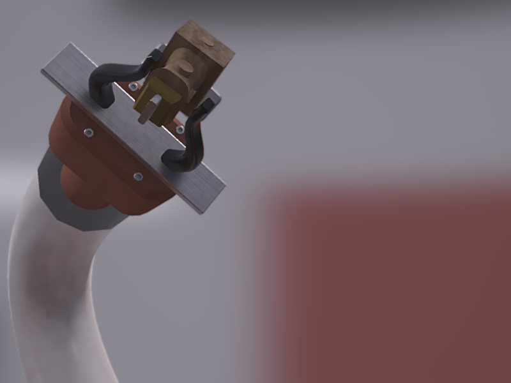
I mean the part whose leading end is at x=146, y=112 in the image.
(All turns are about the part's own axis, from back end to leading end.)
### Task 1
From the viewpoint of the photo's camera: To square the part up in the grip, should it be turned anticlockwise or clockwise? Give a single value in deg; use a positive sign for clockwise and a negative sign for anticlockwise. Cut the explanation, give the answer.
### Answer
+7.6
